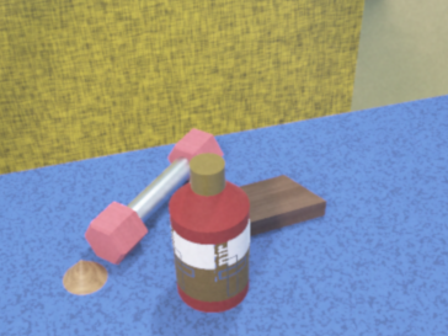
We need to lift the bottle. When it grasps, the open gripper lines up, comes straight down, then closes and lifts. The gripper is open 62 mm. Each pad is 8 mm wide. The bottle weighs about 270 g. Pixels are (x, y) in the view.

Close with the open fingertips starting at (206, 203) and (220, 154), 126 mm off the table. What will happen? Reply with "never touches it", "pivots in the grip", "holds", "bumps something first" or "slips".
holds
